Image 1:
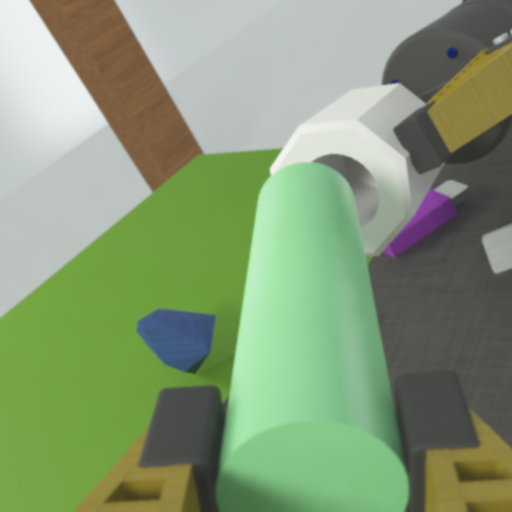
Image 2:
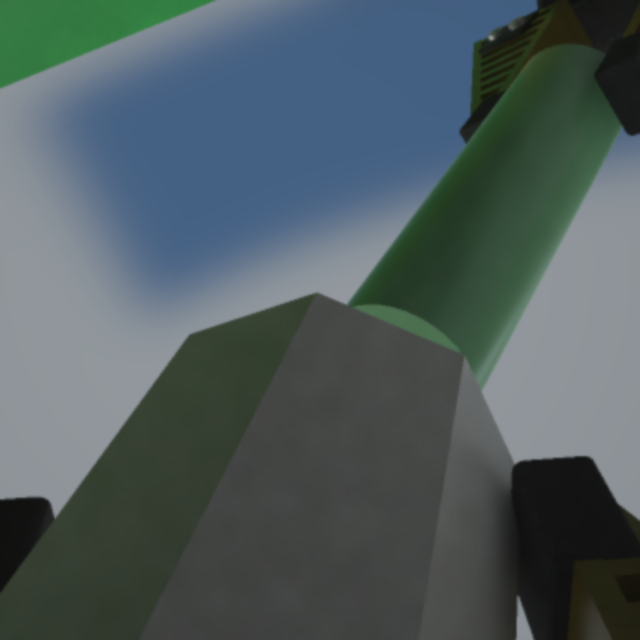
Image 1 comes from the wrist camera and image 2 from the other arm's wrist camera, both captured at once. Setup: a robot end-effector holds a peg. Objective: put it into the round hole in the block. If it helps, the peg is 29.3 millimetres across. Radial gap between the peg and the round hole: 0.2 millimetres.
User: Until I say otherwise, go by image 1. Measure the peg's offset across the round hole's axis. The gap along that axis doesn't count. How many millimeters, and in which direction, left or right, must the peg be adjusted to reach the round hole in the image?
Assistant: 0.7 mm, left
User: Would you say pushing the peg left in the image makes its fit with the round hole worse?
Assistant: No
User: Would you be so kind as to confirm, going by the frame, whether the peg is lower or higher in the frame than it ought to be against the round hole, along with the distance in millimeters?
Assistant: Higher, 7.8 mm
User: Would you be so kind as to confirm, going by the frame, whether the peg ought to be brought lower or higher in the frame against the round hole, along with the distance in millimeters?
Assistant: Lower, 7.8 mm
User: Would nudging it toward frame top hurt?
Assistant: Yes
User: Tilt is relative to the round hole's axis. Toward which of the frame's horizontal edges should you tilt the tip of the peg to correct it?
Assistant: Toward the bottom edge
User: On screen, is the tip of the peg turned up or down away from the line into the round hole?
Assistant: up
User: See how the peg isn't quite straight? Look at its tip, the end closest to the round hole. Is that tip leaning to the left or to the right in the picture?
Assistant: Left
